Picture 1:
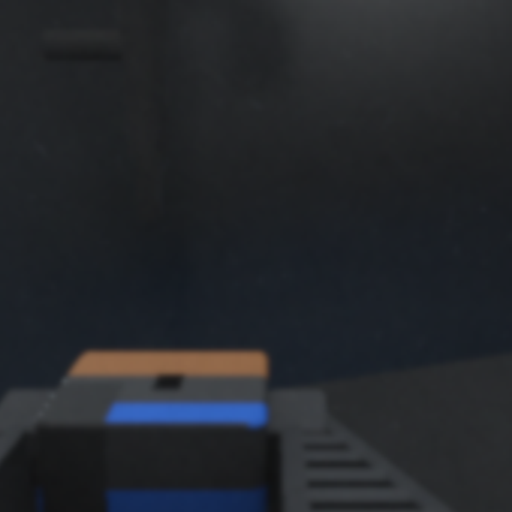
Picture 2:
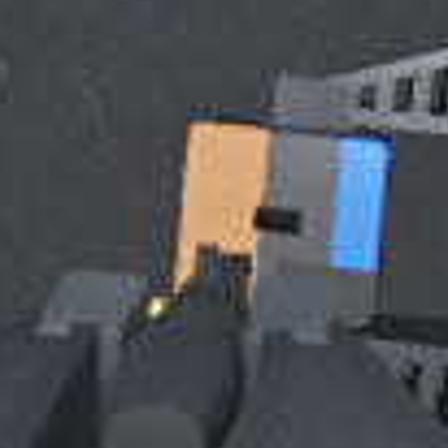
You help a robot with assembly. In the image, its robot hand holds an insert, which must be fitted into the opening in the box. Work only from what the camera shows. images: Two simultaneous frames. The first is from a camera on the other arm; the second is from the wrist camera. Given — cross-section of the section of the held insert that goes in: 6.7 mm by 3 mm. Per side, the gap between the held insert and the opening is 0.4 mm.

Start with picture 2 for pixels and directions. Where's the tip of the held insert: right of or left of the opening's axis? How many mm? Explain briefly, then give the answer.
Tip at (228, 261), opening at (277, 220)
Gap along the axis ≈ 24.8 mm
Pushed straight in, it lands at (257, 233)
Its miss has a component of 19.6 px left
Scale that way ≈ 6.07 px/mm
Offset = 19.6 / 6.07 = 3.2 mm
Final answer: left, 3.2 mm
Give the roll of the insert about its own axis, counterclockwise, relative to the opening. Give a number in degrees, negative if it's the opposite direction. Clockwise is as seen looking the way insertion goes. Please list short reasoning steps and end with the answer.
Across its tip, its midline runs from (205, 260) to (252, 261)
Matched to the opening, that would run from (205, 259) to (252, 263)
So it's rolled about 4° counterclockwise
Final answer: 4
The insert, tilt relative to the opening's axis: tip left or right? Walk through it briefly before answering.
Tip at (228, 261)
50 mm back along its center line: (192, 350)
If it were straight, that would be at (137, 349)
The difference has a component of 54.3 px right
At about 9.48 px/mm, that's 54.3 / 9.48 = 5.7 mm
Its rear end leans asin(5.7 / 50) = 7° that way, so its tip points left
Final answer: left
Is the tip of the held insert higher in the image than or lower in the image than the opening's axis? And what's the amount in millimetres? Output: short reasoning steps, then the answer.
Tip at (228, 261), opening at (277, 220)
Gap along the axis ≈ 24.8 mm
Pushed straight in, it lands at (257, 233)
Its miss has a component of 13.1 px down in the image
Scale that way ≈ 6.04 px/mm
Offset = 13.1 / 6.04 = 2.2 mm
Final answer: lower, 2.2 mm
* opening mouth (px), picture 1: (168, 381)
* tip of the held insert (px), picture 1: (150, 214)
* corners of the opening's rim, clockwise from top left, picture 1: (159, 373), (183, 373), (178, 389), (152, 389)
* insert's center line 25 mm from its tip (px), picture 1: (144, 40)
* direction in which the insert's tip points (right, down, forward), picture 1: [-0.01, 0.95, 0.31]
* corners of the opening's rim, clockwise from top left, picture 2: (255, 206), (300, 211), (298, 234), (253, 229)
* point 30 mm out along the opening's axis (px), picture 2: (244, 253)
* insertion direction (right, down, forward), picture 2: [0.11, -0.06, 0.99]
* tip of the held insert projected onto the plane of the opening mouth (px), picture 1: (154, 375)
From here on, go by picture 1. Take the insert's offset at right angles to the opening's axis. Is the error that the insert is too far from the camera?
Yes
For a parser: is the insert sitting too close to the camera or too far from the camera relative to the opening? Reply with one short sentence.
It is too far from the camera.
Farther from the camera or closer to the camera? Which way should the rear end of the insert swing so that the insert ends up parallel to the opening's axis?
farther
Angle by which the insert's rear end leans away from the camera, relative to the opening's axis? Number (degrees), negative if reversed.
-7
